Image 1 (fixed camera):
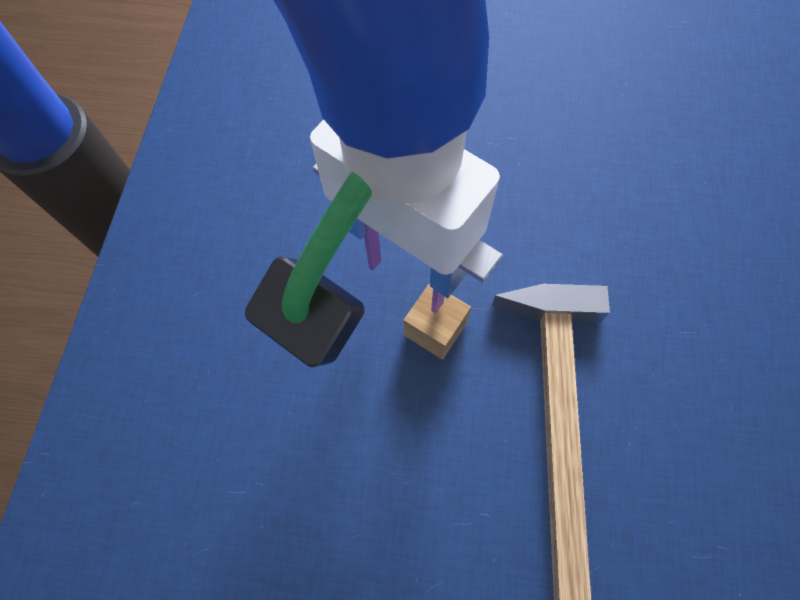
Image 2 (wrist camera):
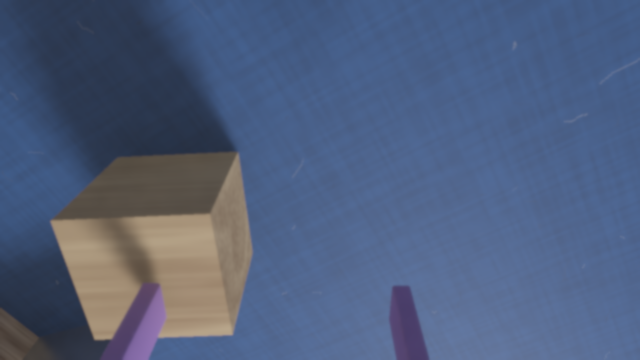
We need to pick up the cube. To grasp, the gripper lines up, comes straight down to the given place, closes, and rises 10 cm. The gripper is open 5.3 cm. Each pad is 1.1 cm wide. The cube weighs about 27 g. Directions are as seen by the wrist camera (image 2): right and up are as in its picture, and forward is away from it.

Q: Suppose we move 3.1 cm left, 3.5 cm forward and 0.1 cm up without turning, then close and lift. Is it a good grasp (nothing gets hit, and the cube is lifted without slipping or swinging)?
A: Yes.
